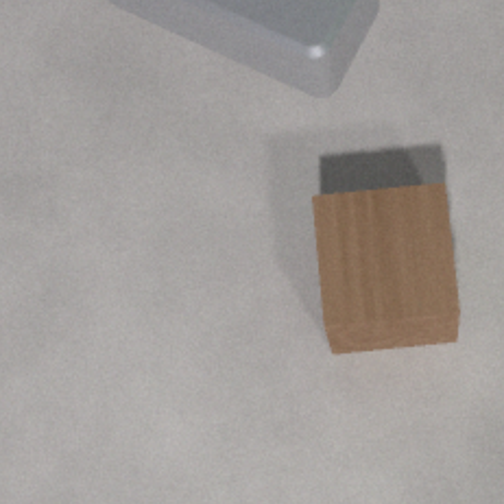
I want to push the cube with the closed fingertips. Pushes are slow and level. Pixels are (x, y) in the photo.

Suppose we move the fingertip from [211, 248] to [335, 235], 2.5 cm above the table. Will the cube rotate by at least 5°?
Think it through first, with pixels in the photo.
In the photo, it goes mostly right.
The center of mass is at [387, 271]. Projected to the push's height, it's at [386, 265].
The push's line passes above the center of mass.
Pushing right, above the center of mass, turns it clockwise.
Answer: Yes
